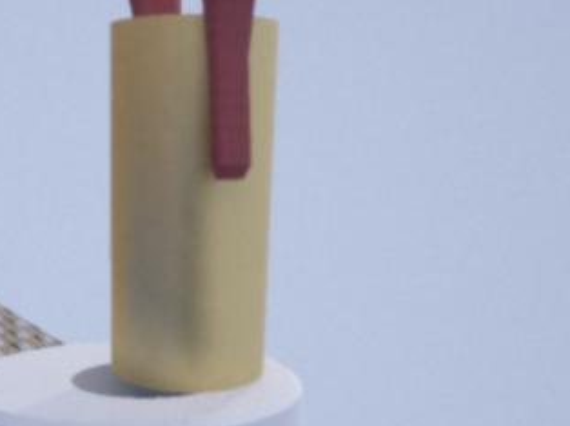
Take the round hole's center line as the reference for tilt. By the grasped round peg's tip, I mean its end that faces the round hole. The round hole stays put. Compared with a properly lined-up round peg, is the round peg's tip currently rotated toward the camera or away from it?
The tip is rotated 6.2° away from the camera.
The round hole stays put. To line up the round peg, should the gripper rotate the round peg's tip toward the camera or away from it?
Rotate the tip 6.2° toward the camera.
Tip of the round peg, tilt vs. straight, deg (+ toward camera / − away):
-6.2°
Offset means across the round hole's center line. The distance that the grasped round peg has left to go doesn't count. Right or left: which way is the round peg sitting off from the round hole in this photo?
right
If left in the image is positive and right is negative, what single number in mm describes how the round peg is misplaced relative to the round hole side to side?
-7 mm
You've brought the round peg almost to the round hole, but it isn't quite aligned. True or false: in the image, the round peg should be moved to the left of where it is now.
True
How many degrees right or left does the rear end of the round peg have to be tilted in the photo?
1.7° left.
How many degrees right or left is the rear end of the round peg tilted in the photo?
1.7° right.
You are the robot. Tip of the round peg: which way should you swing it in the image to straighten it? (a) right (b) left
a
